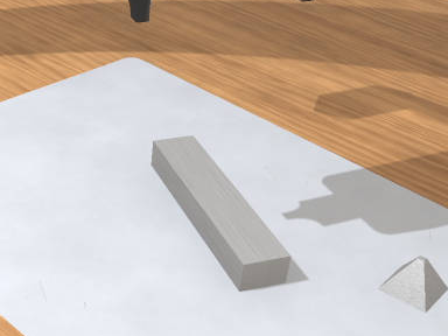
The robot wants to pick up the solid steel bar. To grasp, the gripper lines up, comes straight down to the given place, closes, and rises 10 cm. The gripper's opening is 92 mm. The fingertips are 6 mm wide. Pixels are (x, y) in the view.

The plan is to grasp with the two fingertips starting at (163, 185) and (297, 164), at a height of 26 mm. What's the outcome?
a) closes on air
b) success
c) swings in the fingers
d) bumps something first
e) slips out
a
